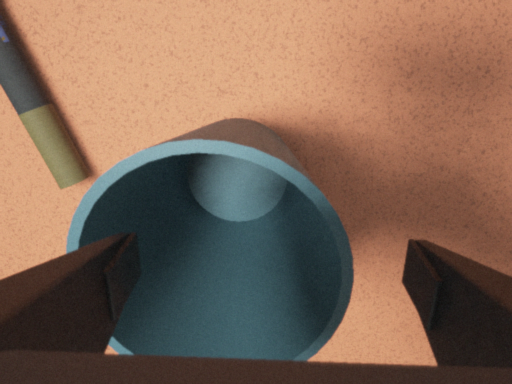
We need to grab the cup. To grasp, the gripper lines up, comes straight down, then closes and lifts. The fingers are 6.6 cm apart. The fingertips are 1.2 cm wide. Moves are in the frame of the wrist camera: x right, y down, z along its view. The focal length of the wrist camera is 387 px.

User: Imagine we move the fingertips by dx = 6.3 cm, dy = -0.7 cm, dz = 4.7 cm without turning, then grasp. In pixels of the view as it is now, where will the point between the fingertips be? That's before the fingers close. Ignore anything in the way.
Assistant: (434, 216)

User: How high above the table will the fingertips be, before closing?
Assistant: 6.2 cm

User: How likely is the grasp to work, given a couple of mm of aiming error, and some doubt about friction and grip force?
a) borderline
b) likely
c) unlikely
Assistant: c
